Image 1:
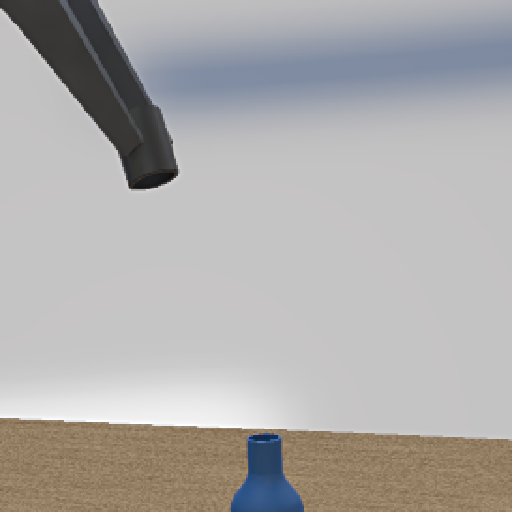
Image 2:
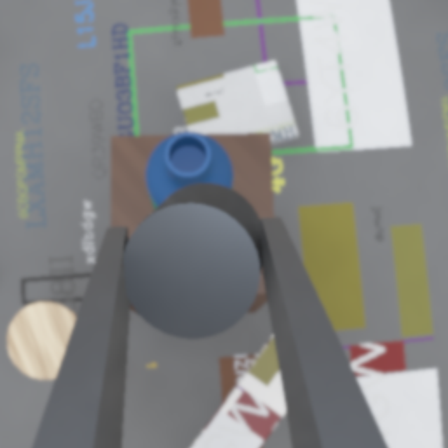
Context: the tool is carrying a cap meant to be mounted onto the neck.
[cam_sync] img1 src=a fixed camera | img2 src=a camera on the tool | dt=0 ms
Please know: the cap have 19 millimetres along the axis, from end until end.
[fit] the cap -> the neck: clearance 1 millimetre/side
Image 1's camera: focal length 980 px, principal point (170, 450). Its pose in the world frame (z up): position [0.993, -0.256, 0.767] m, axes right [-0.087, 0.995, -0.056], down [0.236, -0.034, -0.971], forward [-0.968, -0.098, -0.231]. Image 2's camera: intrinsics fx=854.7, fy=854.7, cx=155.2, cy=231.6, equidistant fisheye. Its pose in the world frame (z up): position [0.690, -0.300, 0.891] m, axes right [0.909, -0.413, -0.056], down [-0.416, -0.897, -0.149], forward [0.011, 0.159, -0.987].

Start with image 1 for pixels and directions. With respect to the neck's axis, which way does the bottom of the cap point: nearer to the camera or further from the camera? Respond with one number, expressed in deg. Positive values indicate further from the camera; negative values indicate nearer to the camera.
-14
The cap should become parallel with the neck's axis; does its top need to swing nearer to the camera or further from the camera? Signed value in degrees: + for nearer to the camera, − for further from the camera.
14
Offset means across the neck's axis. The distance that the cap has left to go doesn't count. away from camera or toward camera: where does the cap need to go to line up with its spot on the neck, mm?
toward camera, 10.8 mm
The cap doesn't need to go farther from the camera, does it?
No, it doesn't.
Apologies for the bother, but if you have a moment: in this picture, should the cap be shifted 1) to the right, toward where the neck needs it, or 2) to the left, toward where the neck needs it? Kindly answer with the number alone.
1
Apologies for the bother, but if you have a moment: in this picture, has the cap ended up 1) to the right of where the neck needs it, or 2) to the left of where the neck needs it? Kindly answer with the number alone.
2
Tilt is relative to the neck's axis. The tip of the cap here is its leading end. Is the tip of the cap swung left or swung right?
It's swung right.
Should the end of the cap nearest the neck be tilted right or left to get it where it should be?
left
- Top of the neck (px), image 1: (264, 437)
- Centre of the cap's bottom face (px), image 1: (154, 180)
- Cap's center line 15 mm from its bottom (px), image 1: (139, 131)
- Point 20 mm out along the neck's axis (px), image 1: (261, 371)
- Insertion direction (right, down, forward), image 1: [0.06, 0.97, 0.23]
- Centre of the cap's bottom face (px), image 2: (206, 240)
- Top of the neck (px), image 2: (187, 154)
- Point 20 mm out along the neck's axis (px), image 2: (185, 131)
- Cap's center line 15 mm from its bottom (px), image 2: (194, 264)
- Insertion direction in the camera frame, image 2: [0.06, 0.15, 0.99]
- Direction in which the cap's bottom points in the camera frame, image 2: [0.15, -0.18, 0.97]
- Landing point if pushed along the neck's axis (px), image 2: (205, 288)
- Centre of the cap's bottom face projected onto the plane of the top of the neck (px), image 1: (168, 434)
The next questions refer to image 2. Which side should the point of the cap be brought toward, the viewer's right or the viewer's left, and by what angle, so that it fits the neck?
The viewer's left, 6°
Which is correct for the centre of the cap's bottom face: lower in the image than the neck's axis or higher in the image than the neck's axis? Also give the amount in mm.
Lower, 30.6 mm
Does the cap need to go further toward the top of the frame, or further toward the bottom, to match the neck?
Further toward the top
